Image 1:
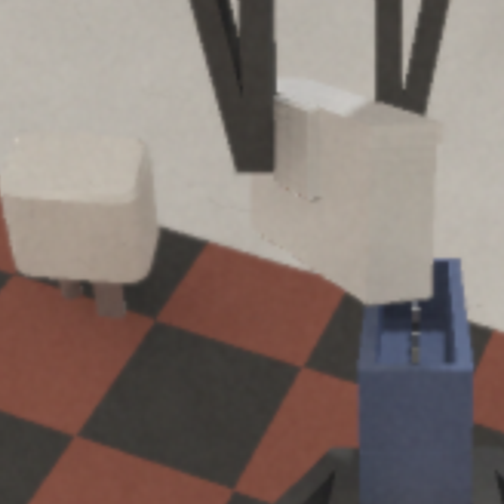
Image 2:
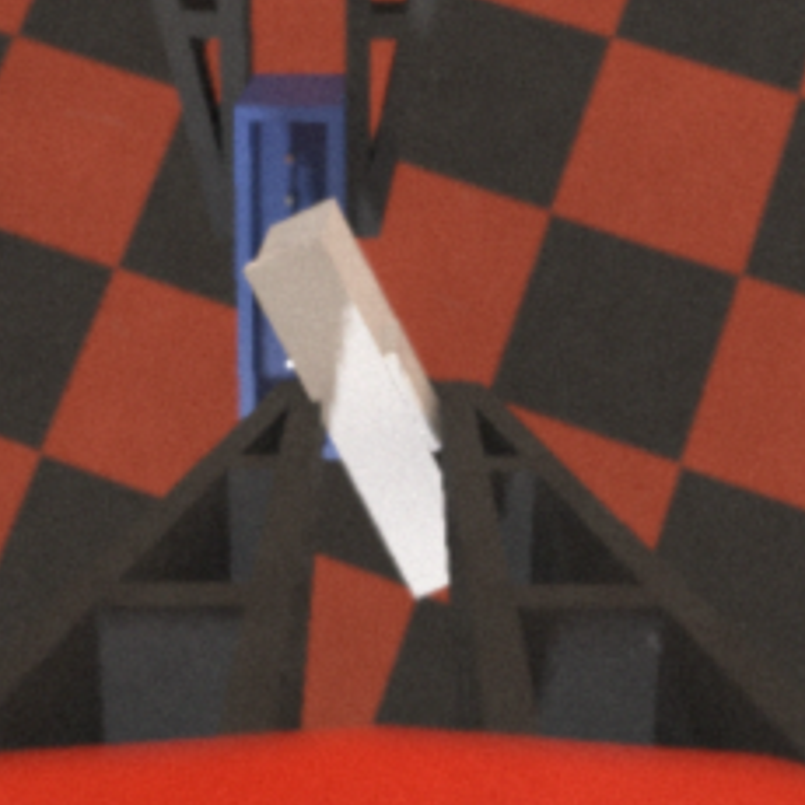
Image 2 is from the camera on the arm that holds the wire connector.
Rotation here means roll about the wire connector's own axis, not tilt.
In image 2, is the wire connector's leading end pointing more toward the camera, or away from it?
away
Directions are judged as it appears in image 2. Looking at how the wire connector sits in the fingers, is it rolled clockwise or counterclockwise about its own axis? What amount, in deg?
counterclockwise, 26°
